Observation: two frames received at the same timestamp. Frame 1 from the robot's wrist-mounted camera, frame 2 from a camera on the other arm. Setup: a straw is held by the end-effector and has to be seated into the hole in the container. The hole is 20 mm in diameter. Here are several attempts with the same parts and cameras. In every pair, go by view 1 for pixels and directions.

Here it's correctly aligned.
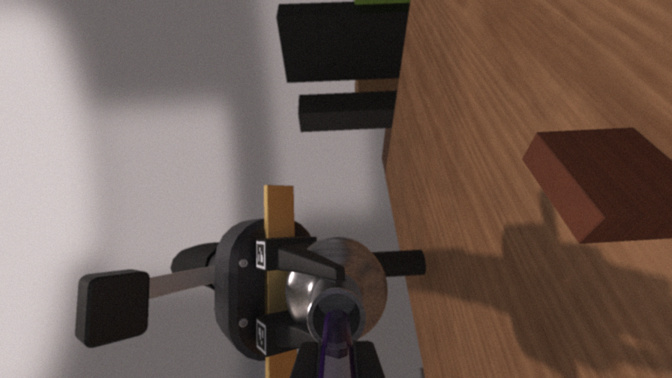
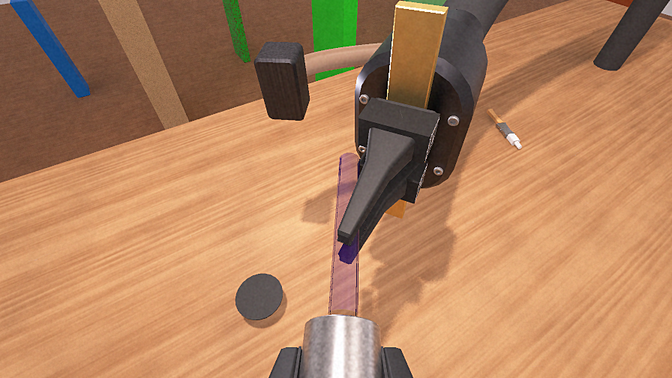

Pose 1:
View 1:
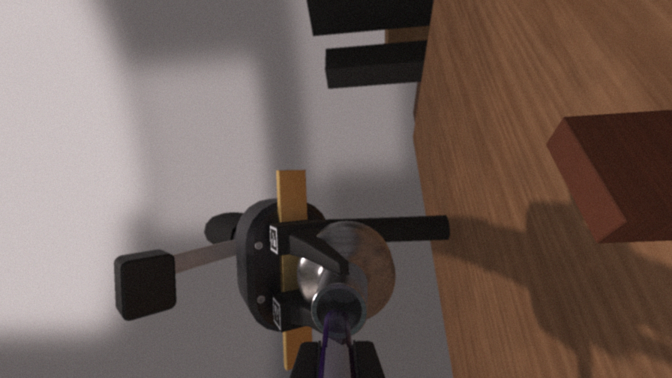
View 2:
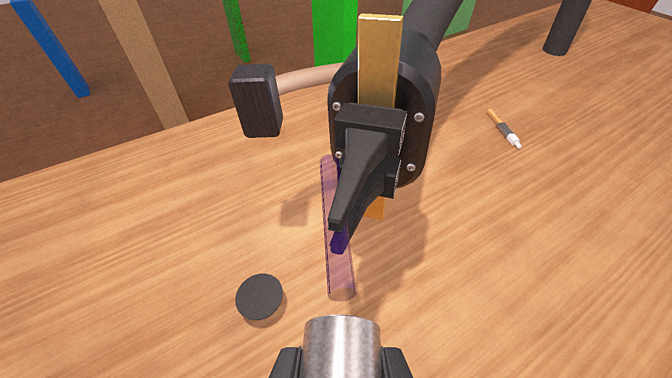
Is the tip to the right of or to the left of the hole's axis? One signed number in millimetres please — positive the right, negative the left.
-0.1

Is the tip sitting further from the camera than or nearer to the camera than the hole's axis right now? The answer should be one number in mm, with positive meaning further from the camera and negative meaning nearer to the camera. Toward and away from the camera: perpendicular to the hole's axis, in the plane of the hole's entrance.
-0.6

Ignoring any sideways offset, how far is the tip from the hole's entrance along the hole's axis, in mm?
10.7 mm

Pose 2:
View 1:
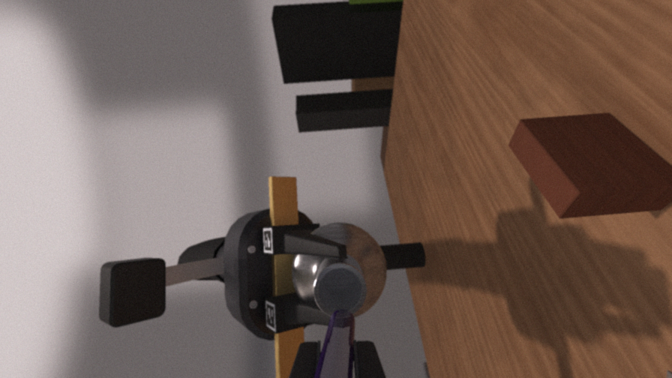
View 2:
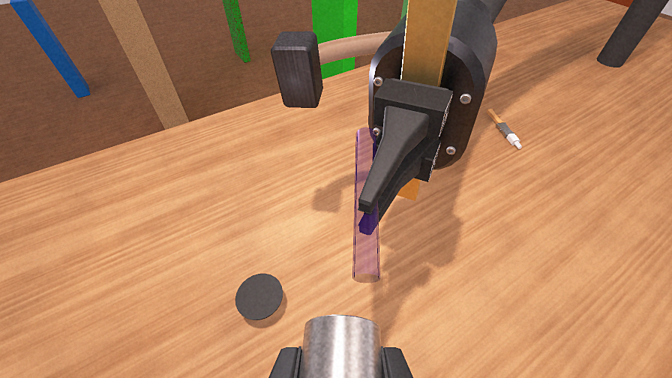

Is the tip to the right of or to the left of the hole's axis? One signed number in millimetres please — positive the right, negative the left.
+0.1

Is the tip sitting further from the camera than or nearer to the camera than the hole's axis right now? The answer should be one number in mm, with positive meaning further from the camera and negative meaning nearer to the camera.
+7.9

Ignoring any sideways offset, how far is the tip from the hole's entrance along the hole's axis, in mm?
17.1 mm

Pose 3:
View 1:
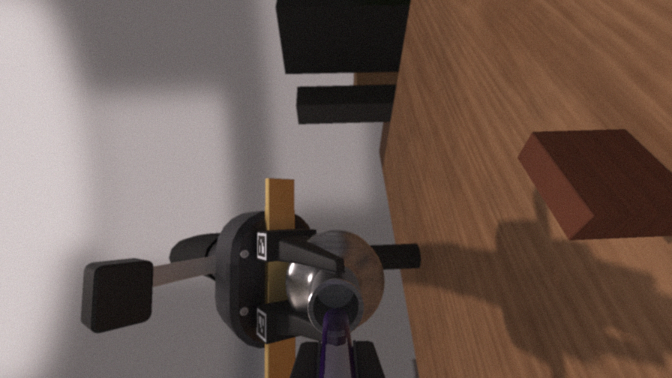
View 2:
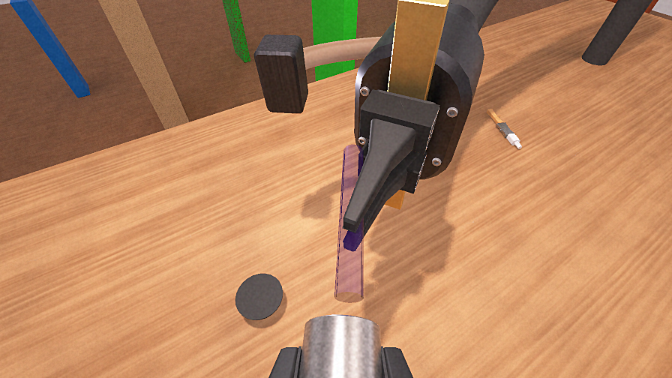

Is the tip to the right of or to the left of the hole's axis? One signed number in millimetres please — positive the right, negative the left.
-0.3

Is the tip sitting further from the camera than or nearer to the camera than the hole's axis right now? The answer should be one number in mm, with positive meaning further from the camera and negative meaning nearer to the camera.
+1.7

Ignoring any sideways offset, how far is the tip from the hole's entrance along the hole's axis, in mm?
9.7 mm

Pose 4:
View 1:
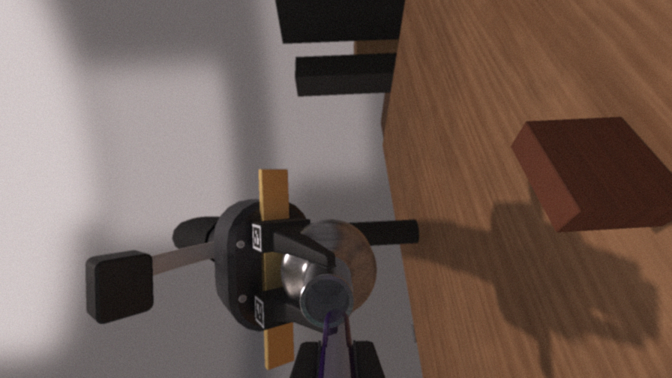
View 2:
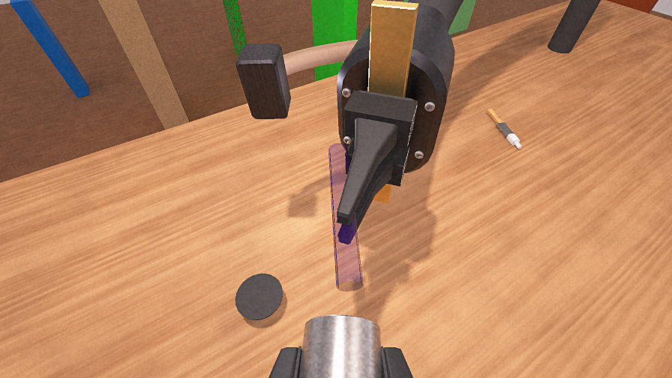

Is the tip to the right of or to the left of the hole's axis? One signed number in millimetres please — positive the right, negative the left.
+4.2

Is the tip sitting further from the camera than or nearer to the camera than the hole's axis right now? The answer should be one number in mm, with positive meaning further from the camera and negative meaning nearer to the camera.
+1.8

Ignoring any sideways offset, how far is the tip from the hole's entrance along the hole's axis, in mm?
15.6 mm
